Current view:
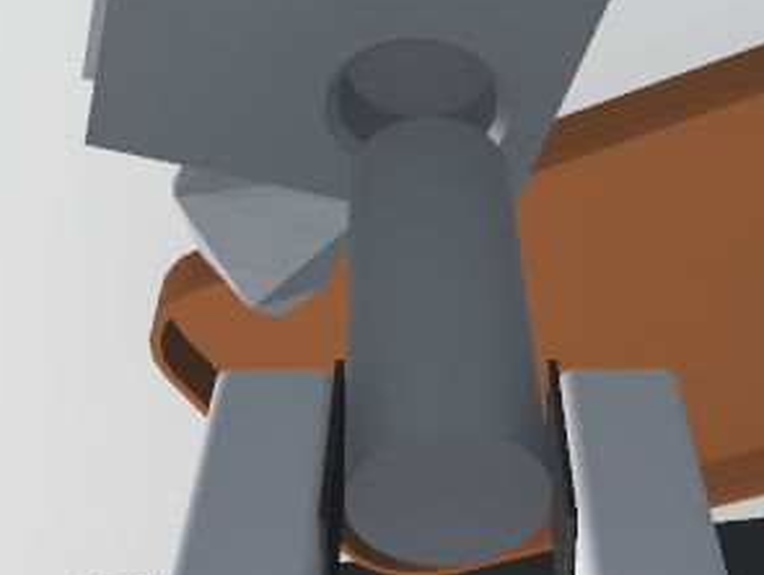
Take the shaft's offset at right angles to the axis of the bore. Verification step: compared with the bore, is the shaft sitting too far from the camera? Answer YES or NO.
YES
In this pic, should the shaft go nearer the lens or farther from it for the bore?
Nearer
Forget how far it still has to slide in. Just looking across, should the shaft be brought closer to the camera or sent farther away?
closer
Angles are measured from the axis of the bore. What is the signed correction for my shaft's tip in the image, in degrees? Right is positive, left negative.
3°
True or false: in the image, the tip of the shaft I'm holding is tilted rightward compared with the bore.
False
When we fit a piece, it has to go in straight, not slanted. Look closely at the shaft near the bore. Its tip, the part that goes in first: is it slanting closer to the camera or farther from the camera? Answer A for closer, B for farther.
B
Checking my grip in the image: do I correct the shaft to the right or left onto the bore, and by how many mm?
Left, 2 mm
